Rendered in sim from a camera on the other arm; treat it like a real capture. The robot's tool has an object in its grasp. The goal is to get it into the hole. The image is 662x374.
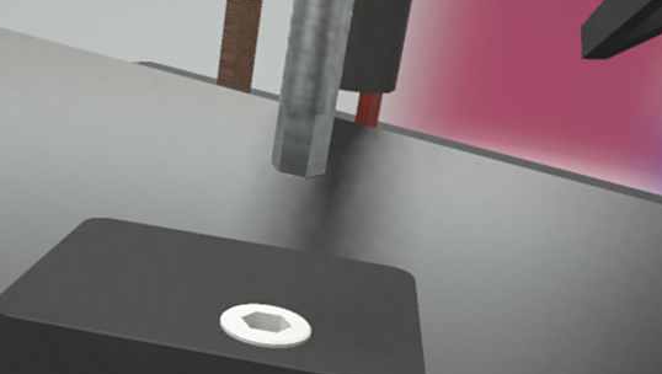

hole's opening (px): (266, 321)
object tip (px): (297, 171)
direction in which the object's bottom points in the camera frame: [-0.12, 0.91, 0.40]
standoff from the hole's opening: 27 mm
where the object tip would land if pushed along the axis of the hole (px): (272, 333)
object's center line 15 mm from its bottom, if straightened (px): (312, 71)

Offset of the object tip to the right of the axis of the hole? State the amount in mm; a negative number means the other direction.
1

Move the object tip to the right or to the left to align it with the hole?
left

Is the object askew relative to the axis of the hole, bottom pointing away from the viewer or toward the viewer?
away

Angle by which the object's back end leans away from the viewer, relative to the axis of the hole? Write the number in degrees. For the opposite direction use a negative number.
-5

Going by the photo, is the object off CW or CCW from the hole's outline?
It's off 7° CW.

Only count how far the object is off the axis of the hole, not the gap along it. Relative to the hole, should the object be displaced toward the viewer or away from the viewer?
Away from the viewer

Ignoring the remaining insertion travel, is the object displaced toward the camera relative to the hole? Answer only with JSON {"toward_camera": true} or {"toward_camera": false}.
{"toward_camera": true}
